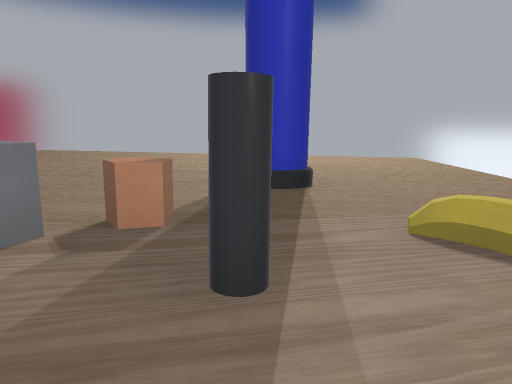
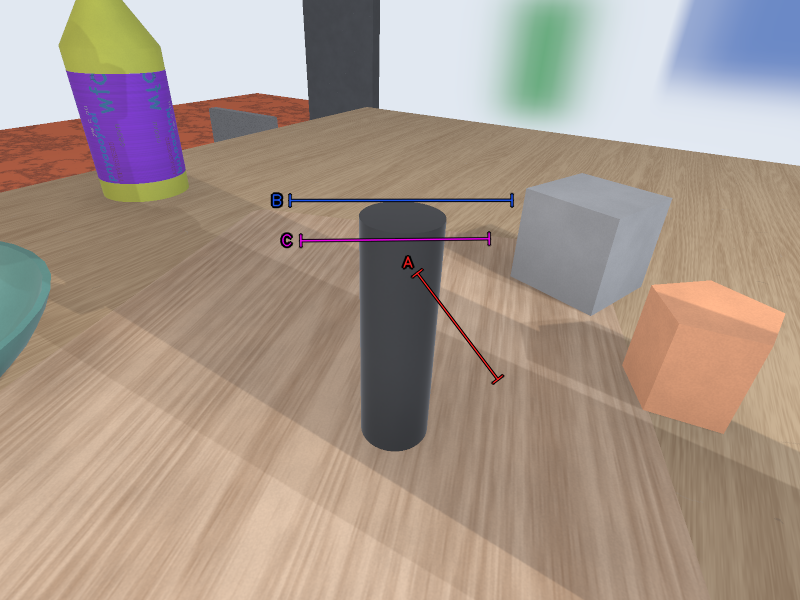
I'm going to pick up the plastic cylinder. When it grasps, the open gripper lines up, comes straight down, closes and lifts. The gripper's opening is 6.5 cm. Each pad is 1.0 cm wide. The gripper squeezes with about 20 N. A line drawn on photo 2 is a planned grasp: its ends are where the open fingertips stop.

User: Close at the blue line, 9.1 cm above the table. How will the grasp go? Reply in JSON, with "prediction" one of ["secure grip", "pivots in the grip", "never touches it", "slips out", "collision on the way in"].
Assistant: {"prediction": "never touches it"}
